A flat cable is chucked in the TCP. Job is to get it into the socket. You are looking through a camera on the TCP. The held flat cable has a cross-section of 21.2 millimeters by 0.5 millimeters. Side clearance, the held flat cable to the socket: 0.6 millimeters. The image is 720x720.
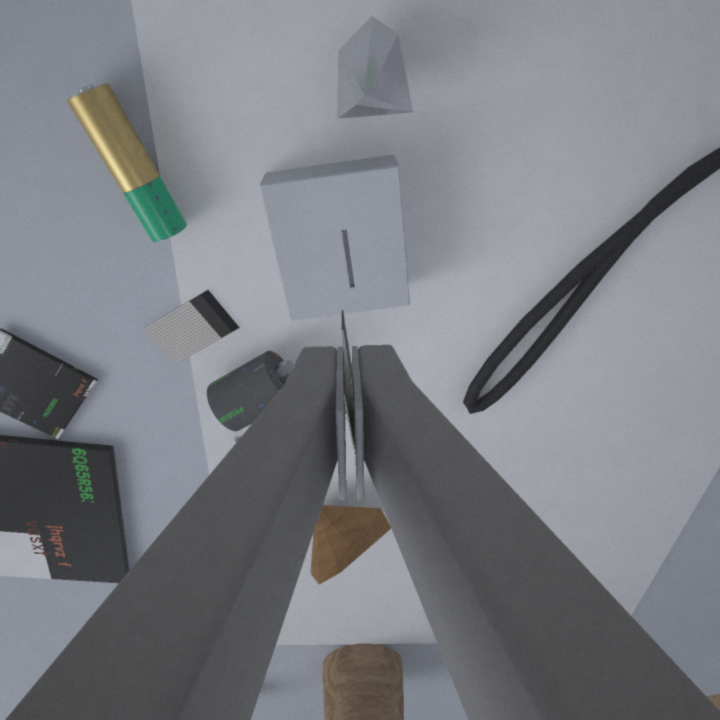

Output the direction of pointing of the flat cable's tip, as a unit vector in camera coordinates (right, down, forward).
[-0.04, -0.55, 0.84]

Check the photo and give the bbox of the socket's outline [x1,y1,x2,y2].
[341, 229, 355, 288]

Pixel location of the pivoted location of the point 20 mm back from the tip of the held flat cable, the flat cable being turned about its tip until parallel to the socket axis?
(349, 390)

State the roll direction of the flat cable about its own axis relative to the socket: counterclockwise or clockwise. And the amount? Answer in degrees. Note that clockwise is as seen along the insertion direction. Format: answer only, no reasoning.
0°

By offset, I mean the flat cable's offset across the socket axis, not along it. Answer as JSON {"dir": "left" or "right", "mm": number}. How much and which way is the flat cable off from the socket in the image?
{"dir": "left", "mm": 1.2}

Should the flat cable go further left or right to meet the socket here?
right

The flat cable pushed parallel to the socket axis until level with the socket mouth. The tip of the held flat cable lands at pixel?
(345, 259)

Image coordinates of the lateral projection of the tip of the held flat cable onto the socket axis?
(352, 345)

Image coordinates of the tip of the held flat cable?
(348, 345)

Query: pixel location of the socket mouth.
(348, 259)

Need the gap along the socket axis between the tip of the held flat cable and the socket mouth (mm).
60.2

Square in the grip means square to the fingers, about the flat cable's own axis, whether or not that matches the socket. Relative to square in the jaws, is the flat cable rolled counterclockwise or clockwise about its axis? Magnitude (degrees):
7° counterclockwise
